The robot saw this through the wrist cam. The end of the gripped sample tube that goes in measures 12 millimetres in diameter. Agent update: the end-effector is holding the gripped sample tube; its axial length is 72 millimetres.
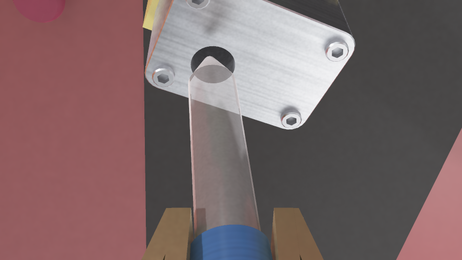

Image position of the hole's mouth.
(212, 65)

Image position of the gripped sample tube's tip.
(209, 60)

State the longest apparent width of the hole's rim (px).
44 px

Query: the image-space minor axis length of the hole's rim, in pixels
37 px

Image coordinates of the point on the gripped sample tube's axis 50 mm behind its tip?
(224, 206)

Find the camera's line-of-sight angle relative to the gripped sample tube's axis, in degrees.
33.4 deg

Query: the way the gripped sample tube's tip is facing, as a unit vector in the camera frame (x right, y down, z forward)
[-0.09, -0.65, 0.75]

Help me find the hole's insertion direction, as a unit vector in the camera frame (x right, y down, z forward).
[-0.03, -0.66, 0.75]

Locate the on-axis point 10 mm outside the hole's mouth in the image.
(213, 86)

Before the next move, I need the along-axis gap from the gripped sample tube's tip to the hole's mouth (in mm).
7.7 mm

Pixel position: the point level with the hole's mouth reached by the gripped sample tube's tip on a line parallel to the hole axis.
(209, 45)

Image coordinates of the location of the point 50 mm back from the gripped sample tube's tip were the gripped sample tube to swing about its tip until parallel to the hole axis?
(209, 207)

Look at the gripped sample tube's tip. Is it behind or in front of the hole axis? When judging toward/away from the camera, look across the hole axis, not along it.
In front

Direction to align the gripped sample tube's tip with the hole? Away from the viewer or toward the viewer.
Away

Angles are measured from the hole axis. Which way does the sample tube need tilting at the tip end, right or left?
Right

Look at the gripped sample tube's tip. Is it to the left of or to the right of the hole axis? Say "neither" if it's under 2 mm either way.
neither
